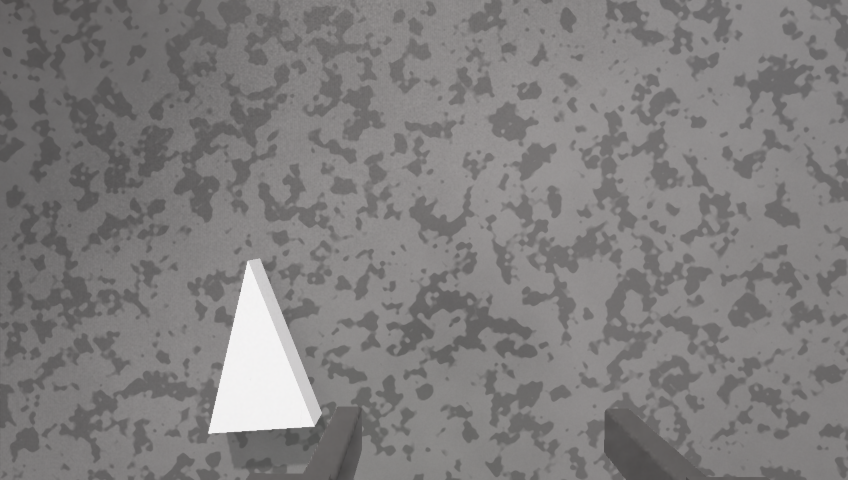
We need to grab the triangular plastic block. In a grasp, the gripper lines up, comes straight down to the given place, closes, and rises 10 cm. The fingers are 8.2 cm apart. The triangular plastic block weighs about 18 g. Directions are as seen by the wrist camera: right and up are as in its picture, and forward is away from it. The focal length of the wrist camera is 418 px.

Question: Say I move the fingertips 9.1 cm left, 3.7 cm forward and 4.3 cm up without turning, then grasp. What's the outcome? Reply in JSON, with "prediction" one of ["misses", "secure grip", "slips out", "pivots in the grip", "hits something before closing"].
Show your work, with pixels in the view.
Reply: Open fingertips: [165, 288] and [355, 289]
Their height above the table: 0.6 cm
Way in: clear.
The fingers overlap it by 0.7 cm from their tips.
Width at the pads: 1.1 cm
Once gripped, the pads press on it about 15° from head-on.
Weight: about 18 g
Center of mass: [262, 368], 3.4 cm horizontally from the middle of where it's gripped
The pads can hold that.
Answer: {"prediction": "secure grip"}

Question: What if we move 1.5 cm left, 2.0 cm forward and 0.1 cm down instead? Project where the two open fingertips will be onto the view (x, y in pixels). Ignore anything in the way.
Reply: [331, 406] and [540, 408]
